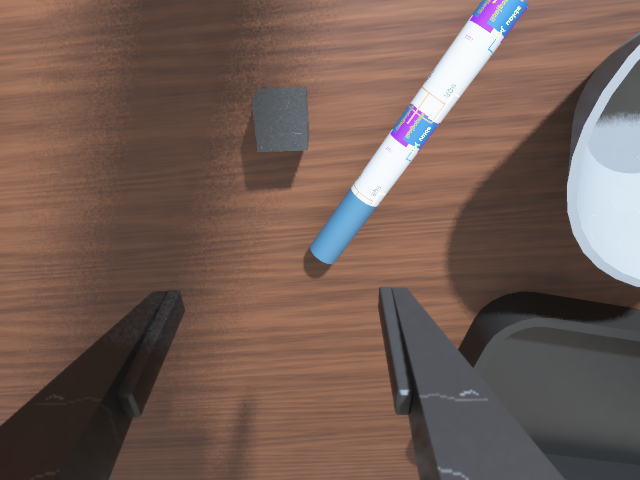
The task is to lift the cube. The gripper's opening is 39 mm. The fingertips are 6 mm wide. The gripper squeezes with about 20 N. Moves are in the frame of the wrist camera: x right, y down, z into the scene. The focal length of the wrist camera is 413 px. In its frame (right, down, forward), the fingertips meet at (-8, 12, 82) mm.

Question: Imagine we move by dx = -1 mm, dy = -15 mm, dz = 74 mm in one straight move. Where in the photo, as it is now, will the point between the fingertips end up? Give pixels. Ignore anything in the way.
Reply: (296, 230)

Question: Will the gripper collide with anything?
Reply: No

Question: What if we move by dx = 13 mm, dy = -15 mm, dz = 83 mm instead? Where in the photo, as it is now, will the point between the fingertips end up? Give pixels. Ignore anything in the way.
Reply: (331, 232)

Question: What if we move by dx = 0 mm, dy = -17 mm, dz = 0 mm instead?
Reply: (280, 212)
